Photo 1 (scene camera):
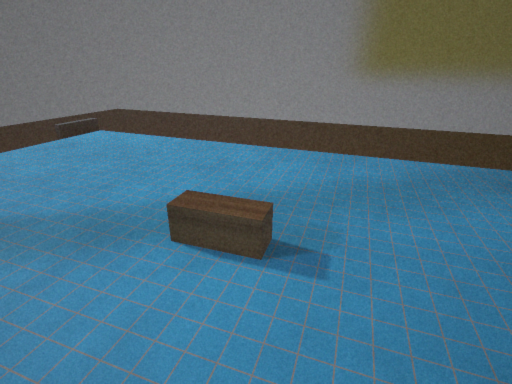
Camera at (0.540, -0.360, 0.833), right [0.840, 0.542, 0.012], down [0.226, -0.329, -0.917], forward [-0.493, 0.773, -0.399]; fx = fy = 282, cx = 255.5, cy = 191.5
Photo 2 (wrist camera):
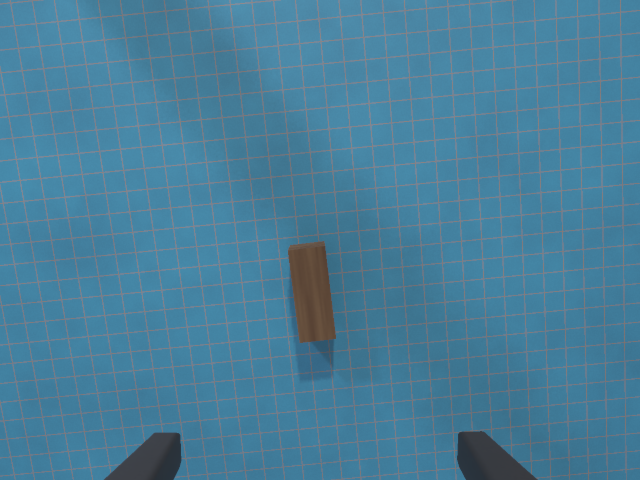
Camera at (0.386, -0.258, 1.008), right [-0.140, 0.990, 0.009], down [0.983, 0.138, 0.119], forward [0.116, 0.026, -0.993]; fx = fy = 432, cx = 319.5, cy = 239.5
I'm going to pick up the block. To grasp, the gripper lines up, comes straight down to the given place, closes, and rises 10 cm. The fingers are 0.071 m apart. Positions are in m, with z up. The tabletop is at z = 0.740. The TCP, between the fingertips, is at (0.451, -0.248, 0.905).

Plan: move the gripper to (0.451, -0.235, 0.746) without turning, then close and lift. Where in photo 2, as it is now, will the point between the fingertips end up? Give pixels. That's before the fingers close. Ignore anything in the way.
(338, 298)

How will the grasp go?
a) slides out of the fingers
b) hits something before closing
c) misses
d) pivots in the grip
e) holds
e

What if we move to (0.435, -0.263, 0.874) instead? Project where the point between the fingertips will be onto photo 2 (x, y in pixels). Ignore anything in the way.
(280, 338)

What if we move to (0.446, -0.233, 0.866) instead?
(362, 372)

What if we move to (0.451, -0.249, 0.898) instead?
(314, 432)

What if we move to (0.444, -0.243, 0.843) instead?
(333, 338)

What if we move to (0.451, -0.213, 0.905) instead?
(452, 464)
